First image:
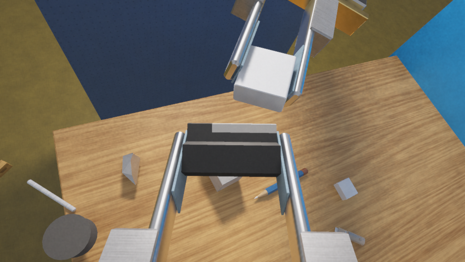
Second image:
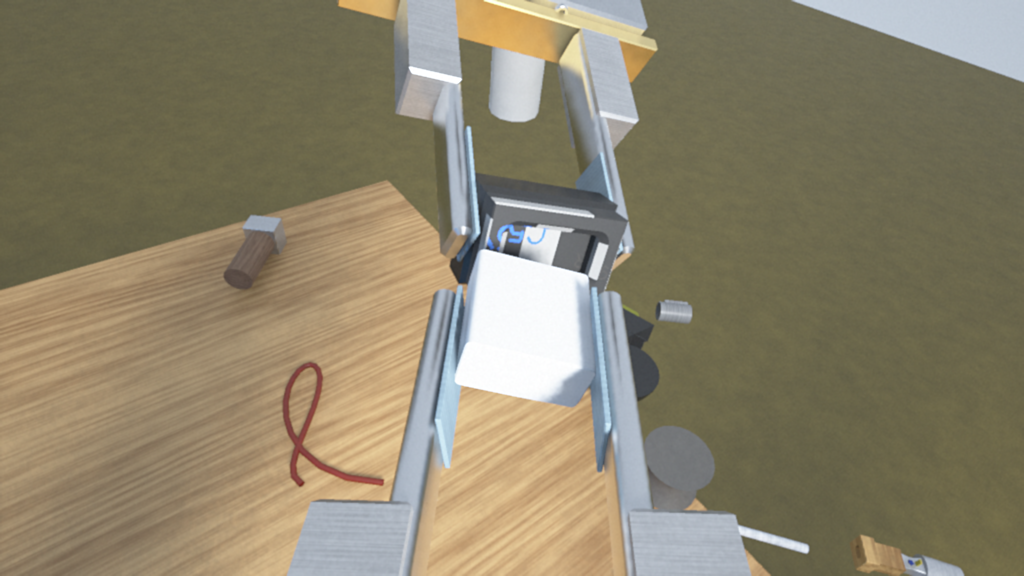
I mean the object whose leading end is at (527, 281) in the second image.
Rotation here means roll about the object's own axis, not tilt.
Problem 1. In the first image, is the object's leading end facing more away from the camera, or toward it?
Toward
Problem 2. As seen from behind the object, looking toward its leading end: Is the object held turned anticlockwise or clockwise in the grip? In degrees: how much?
Clockwise, 17 degrees
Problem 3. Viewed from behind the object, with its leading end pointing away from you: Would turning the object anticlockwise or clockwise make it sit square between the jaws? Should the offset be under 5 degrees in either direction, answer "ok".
Anticlockwise
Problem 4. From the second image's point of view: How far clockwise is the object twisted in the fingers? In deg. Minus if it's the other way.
17
